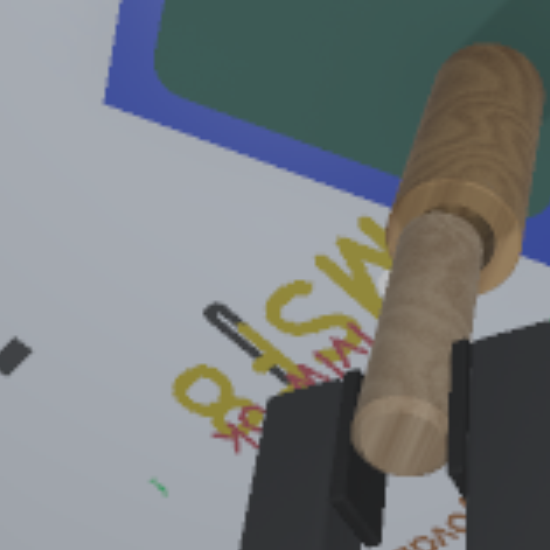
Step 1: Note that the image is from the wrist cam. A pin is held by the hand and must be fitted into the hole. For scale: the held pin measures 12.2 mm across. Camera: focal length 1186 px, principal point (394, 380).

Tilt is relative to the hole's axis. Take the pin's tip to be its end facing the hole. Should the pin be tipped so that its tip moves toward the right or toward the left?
Its tip should move toward the right.
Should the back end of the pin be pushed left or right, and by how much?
Left, 2°
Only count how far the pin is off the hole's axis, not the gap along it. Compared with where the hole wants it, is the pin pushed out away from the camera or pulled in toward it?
Pulled in
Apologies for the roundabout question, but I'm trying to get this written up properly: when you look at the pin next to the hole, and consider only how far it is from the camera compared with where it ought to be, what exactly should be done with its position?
Move it farther from the camera
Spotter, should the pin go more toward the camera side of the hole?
No
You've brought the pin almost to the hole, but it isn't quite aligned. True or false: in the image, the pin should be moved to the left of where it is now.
False
